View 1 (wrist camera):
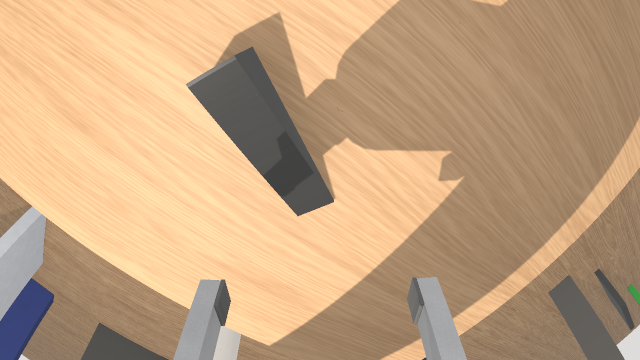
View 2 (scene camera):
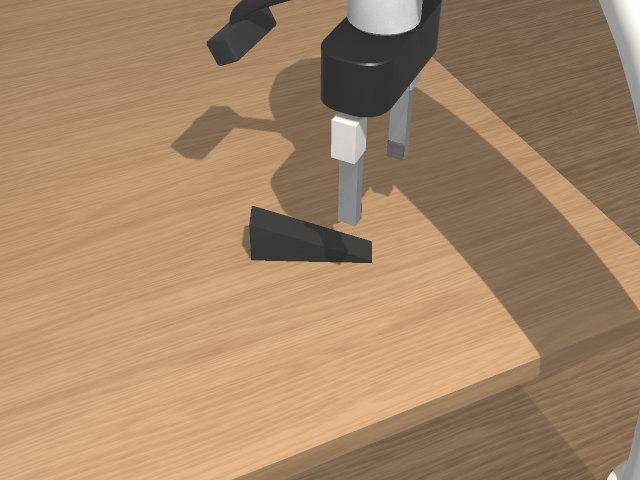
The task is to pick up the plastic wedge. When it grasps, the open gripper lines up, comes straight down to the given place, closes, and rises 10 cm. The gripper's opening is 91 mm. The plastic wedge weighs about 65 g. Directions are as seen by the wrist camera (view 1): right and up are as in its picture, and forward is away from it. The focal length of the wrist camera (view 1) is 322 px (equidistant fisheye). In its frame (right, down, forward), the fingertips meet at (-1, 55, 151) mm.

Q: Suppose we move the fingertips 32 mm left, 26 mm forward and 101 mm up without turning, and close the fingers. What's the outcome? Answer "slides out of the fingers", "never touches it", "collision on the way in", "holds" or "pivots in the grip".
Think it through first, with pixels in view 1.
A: Open fingertips: (188, 103) and (342, 97)
Their height above the table: 7 mm
Way in: clear.
The fingers overlap it by 32 mm from their tips.
Width at the pads: 35 mm
Once gripped, the pads press on it about 5° from head-on.
Weight: about 65 g
Center of mass: (260, 123), 14 mm horizontally from the middle of where it's gripped
The pads can hold that.
Answer: holds
